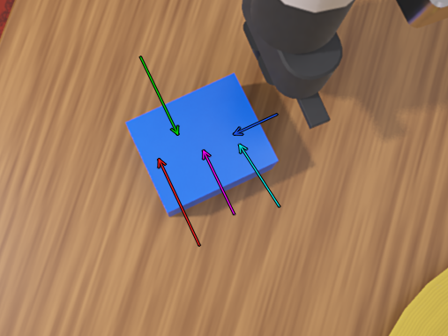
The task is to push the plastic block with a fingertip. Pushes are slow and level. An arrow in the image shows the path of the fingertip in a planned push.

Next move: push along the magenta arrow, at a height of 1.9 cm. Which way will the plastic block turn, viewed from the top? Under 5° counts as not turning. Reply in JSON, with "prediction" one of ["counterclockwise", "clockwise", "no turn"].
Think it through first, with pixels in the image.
The push goes from (234, 214) to (203, 150).
In the image, it goes mostly up.
The center of mass is at (200, 146).
The push's line passes through the center of mass.
Pushing up, through the center of mass, slides it with almost no turn.
Answer: {"prediction": "no turn"}
